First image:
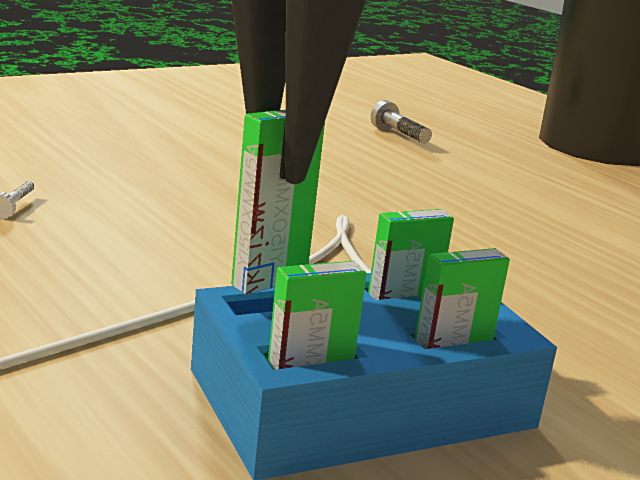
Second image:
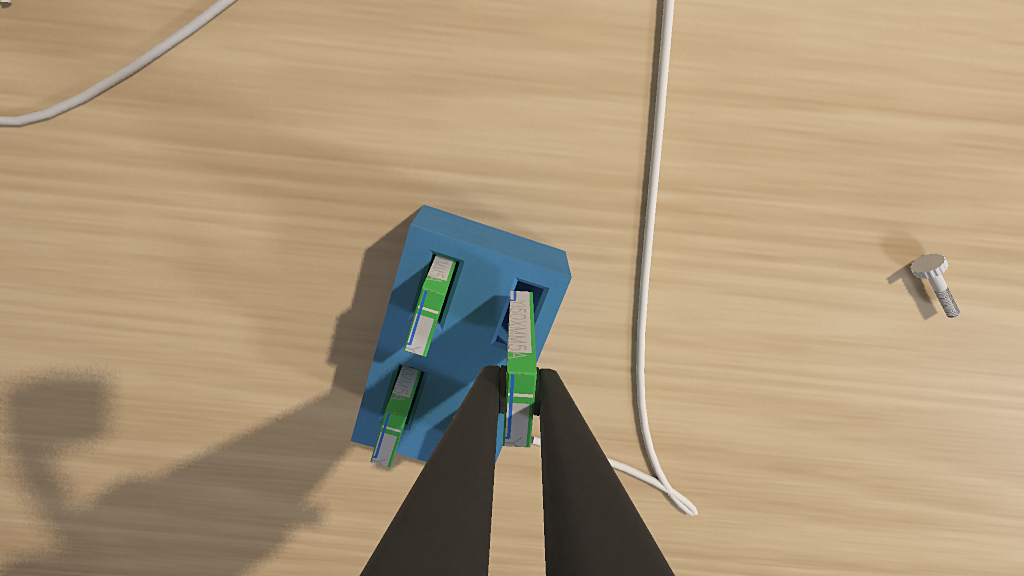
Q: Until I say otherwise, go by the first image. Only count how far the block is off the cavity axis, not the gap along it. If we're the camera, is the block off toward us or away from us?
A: toward us
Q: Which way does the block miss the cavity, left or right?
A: left
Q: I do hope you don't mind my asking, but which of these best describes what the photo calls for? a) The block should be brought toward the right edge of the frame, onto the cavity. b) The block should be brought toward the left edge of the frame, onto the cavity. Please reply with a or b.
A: a
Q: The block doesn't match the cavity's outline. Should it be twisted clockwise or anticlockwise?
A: clockwise
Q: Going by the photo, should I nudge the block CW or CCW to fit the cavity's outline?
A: Nudge it 15° CW.
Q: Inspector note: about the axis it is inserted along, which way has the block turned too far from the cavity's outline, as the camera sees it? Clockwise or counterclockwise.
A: counterclockwise
